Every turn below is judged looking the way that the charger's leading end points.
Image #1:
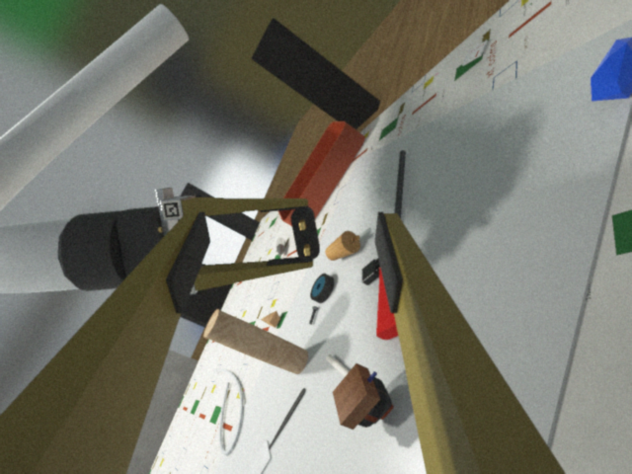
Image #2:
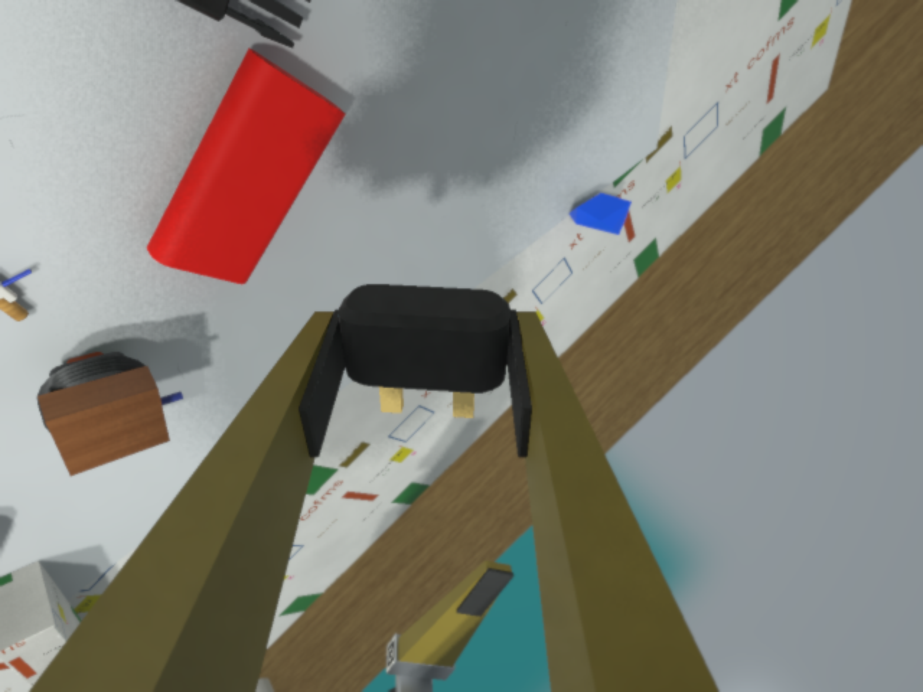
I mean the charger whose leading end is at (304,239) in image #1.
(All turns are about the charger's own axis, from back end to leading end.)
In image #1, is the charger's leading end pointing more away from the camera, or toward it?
Toward
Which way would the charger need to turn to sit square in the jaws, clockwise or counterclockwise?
Counterclockwise
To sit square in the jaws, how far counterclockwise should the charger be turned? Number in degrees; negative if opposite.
5
